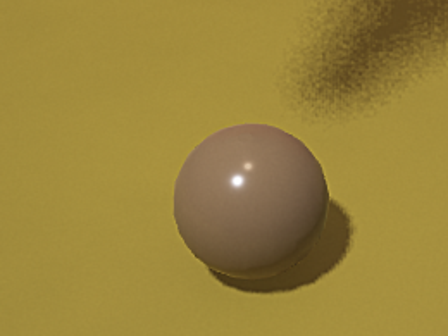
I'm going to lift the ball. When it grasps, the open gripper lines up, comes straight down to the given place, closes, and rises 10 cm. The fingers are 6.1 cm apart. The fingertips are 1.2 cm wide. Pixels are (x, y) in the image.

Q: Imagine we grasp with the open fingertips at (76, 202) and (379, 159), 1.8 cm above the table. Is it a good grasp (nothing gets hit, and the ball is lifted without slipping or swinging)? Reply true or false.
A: true
